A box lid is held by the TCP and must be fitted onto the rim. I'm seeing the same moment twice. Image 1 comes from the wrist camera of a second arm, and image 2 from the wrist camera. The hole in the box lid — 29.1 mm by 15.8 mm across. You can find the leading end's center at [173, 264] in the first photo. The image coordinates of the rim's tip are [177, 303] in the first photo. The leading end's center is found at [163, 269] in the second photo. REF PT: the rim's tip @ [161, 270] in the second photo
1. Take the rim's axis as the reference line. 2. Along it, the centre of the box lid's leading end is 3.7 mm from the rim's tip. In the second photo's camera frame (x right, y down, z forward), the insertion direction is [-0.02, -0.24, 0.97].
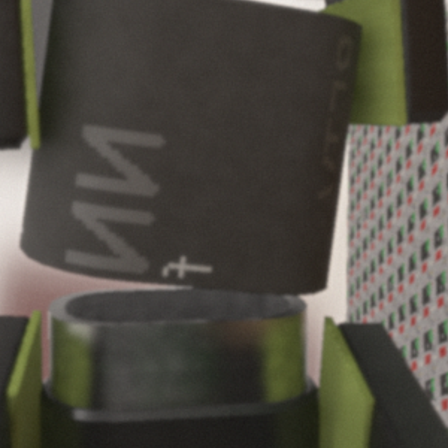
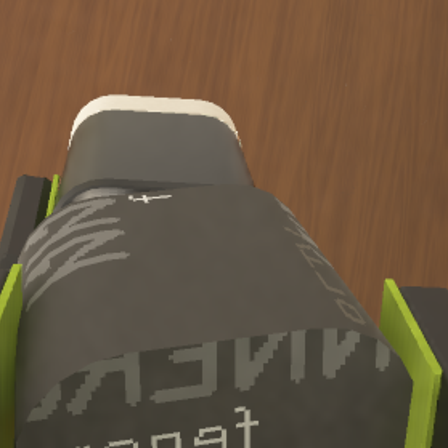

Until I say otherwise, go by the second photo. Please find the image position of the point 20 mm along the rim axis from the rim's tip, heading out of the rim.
[167, 376]
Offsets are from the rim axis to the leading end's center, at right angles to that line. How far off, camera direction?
2.3 mm too close to the camera.
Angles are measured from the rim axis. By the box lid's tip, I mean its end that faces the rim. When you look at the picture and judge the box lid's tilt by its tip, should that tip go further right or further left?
The tip should go further right.
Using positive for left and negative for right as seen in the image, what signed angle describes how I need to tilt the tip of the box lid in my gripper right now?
-8°
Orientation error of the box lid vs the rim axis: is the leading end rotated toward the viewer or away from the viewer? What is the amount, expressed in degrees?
2 degrees toward
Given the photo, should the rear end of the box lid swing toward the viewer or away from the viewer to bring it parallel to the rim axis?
toward
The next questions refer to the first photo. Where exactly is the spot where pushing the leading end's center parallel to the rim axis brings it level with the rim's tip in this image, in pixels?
[173, 297]
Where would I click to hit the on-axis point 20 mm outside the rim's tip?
[175, 115]
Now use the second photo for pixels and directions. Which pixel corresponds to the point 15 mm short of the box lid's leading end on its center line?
[190, 349]
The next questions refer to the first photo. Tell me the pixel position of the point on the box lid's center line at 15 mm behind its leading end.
[191, 128]
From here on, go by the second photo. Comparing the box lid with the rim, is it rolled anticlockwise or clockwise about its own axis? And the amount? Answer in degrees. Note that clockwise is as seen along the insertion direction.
6 degrees anticlockwise
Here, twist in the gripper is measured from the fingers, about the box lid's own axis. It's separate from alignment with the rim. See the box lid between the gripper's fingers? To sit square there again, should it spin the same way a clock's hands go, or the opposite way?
It should spin the same way as a clock's hands, by 4°.
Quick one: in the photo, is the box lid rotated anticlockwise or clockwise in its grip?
It's rotated anticlockwise in its grip.
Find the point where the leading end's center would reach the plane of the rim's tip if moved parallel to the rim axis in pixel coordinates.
[162, 254]
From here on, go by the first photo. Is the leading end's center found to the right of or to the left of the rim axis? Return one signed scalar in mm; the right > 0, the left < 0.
-0.4
